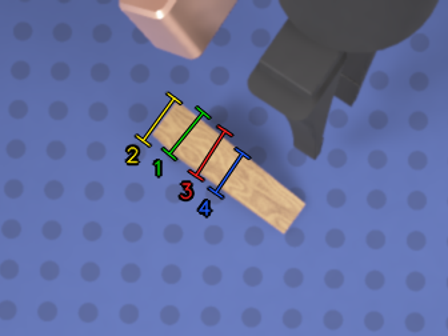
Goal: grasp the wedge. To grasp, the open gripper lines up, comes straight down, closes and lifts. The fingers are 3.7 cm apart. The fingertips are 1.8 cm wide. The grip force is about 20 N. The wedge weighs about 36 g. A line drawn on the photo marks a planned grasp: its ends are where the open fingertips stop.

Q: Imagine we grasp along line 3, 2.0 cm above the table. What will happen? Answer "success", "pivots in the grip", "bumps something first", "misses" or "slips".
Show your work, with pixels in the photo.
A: Open fingertips: (196, 175) and (224, 130)
Way in: clear.
The fingers overlap it by 1.3 cm from their tips.
Width at the pads: 2.7 cm
Once gripped, the pads press on it head-on.
Weight: about 36 g
Center of mass: (218, 162), 0.7 cm horizontally from the middle of where it's gripped
The pads can hold that.
Answer: success
